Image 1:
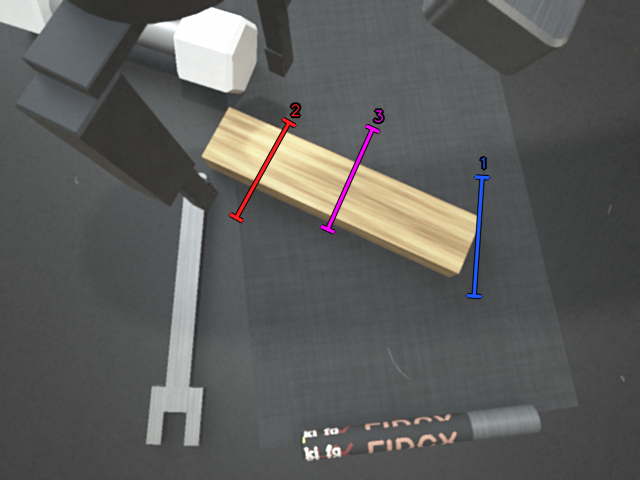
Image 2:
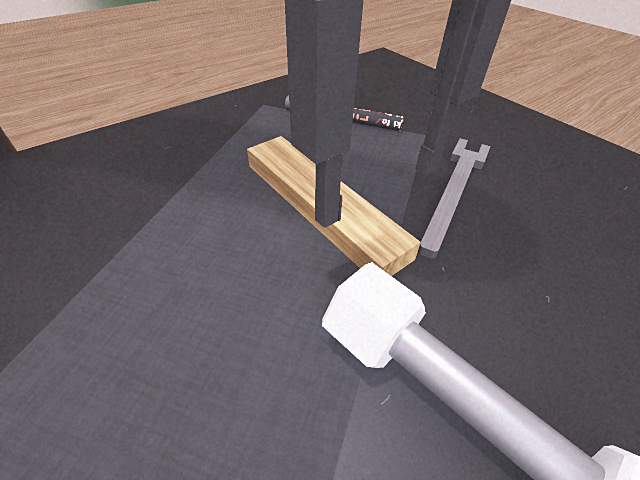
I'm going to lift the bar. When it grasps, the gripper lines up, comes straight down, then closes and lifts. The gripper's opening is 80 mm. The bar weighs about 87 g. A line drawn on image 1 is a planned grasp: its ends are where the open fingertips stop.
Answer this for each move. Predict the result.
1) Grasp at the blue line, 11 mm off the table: A finger catches its edge, and pushes it aside.
